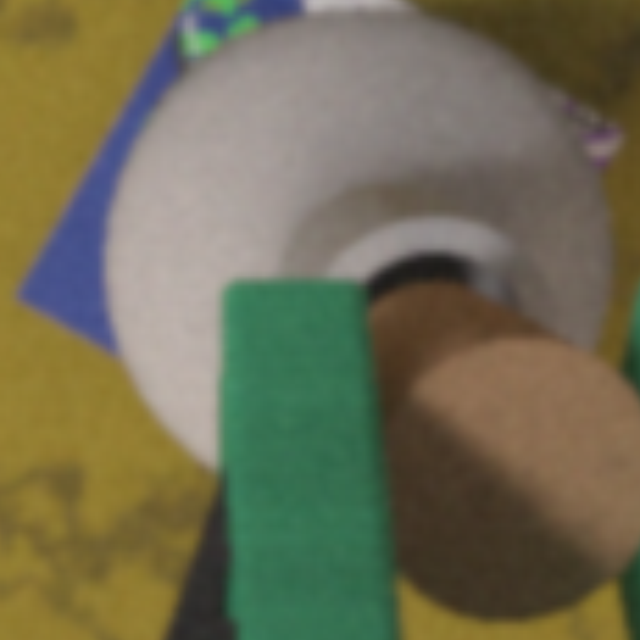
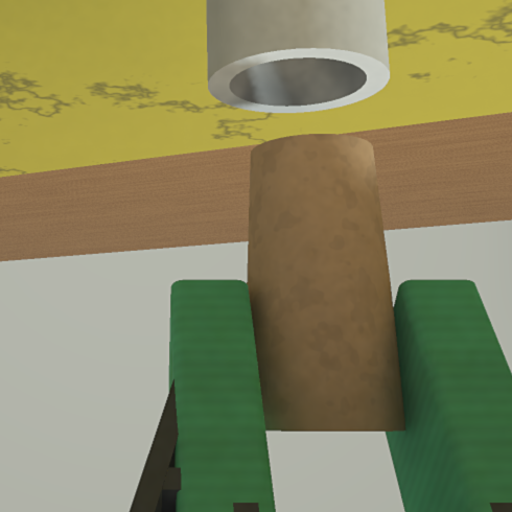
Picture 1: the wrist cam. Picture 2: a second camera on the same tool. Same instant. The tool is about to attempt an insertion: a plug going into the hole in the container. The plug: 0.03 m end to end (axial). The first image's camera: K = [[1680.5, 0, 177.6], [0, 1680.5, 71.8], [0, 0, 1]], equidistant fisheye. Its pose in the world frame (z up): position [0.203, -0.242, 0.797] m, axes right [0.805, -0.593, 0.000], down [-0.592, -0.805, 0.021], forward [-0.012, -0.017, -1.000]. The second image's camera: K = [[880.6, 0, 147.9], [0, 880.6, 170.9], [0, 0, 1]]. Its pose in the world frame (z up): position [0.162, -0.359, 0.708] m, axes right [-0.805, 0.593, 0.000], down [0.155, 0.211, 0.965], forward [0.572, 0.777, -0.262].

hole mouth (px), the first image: [433, 351]
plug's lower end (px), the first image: [434, 375]
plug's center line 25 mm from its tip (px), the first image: [500, 462]
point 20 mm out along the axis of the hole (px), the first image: [479, 408]
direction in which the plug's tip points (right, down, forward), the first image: [0.00, -0.02, 1.00]
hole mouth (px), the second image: [297, 83]
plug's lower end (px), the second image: [310, 151]
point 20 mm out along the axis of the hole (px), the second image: [305, 256]
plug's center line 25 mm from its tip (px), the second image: [322, 380]
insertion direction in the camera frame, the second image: [0.00, -0.97, 0.26]
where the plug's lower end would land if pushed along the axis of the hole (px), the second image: [307, 83]
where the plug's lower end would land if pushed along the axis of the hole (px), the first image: [418, 354]
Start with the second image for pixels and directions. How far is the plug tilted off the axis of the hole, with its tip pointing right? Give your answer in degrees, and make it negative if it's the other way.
0.0
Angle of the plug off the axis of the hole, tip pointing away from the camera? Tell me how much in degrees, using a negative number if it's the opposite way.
0.0
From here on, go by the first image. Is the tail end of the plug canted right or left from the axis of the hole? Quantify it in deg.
0.0 degrees
